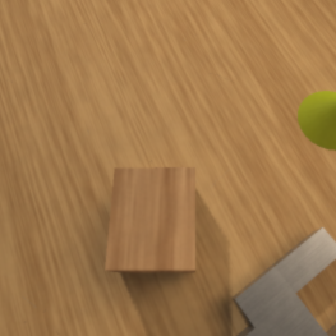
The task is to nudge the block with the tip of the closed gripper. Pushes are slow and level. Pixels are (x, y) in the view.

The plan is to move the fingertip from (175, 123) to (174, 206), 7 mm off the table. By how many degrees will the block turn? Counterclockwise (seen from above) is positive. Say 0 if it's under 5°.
-29
